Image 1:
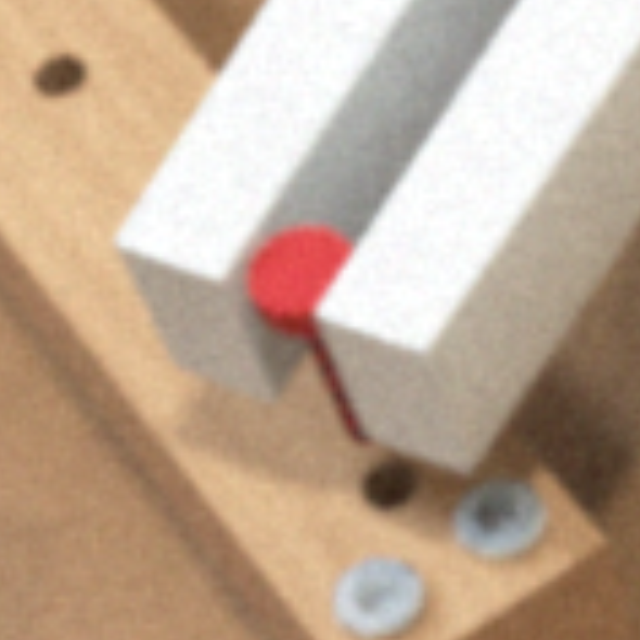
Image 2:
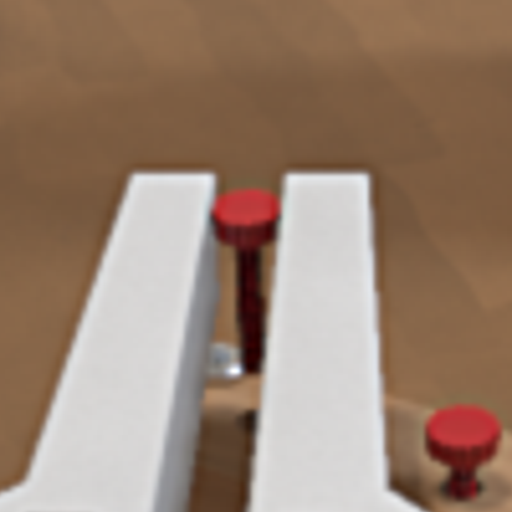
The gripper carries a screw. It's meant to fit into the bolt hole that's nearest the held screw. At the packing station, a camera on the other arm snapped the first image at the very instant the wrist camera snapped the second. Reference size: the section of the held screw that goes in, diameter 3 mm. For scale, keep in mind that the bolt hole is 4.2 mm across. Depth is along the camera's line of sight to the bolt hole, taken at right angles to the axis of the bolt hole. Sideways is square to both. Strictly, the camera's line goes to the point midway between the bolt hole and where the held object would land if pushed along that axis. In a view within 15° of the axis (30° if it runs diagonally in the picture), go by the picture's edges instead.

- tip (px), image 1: [368, 428]
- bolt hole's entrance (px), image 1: [390, 484]
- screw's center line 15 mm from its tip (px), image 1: [315, 303]
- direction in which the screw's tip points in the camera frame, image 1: [0.08, 0.50, 0.86]
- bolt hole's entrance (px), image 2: [253, 421]
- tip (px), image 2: [253, 369]
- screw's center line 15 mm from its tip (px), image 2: [248, 240]
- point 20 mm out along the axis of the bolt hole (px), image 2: [246, 254]
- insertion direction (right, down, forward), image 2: [0.00, 0.94, 0.34]
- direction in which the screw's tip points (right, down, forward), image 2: [0.00, 0.94, 0.34]
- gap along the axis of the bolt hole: 6.7 mm
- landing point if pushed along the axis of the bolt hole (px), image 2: [255, 423]
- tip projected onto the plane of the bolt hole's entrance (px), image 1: [390, 480]
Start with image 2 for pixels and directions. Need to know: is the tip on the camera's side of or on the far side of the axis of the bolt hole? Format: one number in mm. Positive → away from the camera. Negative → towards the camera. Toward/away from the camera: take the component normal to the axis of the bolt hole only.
-0.4
